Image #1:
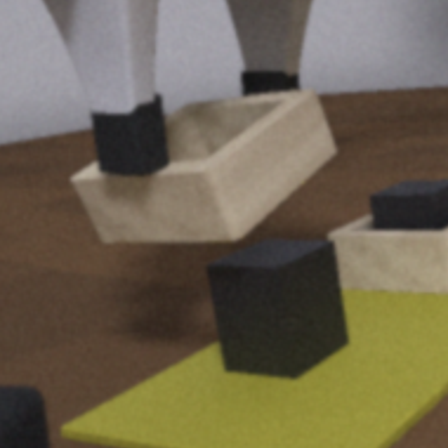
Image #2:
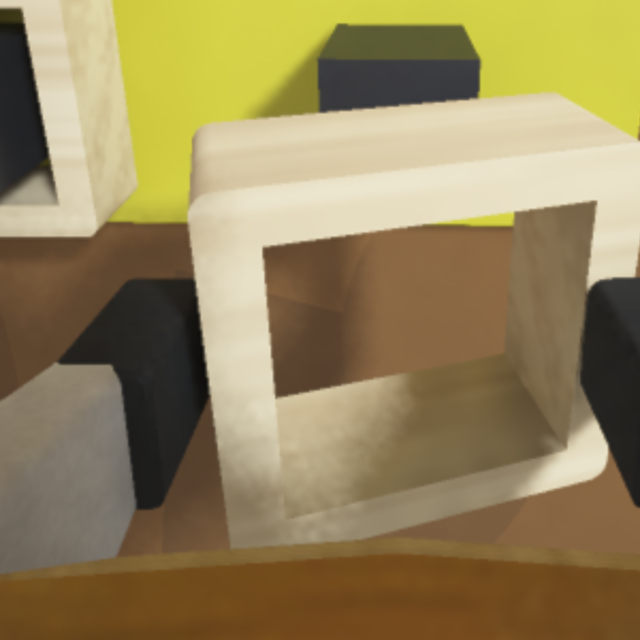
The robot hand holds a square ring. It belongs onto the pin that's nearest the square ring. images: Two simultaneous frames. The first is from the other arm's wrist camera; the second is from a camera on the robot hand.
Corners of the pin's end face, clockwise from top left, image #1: (205, 264), (265, 239), (334, 240), (278, 267)
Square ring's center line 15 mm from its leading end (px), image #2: (428, 346)

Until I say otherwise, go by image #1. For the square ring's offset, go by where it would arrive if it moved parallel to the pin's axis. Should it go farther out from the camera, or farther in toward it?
Farther in toward the camera, 9.5 mm.

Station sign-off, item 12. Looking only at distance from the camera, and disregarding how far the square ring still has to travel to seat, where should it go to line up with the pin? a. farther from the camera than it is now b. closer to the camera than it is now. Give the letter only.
b
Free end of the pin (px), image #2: (398, 136)
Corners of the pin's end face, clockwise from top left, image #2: (317, 59), (481, 60), (473, 208), (322, 206)
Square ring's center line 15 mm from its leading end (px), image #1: (201, 142)
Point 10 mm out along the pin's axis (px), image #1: (265, 213)

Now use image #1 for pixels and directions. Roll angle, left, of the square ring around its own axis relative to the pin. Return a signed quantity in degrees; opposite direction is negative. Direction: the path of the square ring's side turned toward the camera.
0
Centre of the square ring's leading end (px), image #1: (223, 195)

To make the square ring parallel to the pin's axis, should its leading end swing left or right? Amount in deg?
Left, 12 degrees

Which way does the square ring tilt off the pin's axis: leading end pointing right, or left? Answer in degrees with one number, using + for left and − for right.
-12

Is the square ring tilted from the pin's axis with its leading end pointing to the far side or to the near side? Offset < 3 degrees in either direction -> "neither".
Far side

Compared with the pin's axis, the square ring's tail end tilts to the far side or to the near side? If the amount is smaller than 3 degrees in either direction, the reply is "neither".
Near side
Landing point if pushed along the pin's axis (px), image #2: (393, 218)

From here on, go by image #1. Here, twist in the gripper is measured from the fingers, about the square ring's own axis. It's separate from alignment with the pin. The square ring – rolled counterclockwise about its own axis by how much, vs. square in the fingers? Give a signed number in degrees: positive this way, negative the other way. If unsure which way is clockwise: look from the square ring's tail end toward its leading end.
0

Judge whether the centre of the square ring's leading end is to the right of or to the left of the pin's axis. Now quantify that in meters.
Left, 0.0094 m
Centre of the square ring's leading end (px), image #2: (392, 271)
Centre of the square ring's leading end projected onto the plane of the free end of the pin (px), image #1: (232, 250)
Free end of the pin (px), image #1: (271, 252)

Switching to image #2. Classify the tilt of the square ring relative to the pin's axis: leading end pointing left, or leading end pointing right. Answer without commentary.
Left

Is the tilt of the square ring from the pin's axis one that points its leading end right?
No
